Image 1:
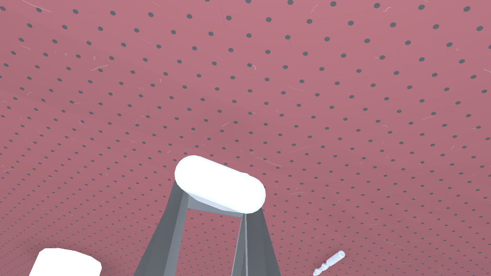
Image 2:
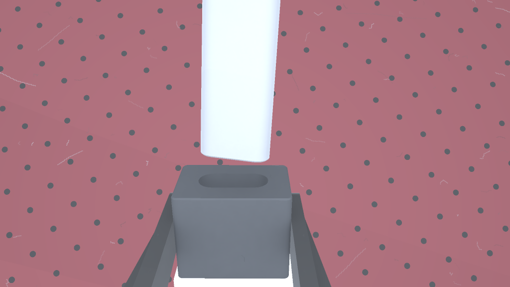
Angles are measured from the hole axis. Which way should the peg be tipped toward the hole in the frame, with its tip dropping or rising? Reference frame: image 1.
rising
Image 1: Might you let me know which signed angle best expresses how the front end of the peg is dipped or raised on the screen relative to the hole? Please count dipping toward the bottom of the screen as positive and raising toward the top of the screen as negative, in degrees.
+3.6°
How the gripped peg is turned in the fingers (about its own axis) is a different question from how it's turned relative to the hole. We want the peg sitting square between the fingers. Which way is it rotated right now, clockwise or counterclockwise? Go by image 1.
Right now it's rotated clockwise, by 20.1°.
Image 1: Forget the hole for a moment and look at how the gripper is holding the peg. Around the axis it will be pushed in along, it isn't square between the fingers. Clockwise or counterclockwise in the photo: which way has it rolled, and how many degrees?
clockwise, 20.1 degrees
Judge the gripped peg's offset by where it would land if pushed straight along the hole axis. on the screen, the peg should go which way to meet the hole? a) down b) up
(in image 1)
b
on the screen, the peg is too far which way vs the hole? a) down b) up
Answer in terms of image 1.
a
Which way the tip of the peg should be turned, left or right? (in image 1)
It should be turned to the right.
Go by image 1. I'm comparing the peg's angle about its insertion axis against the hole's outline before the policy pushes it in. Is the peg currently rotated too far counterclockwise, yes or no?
No.
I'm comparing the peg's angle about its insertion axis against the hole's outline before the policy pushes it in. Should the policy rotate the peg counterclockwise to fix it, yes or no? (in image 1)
Yes.
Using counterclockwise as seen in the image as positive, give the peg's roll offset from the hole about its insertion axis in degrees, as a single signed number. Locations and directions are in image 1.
-10.9
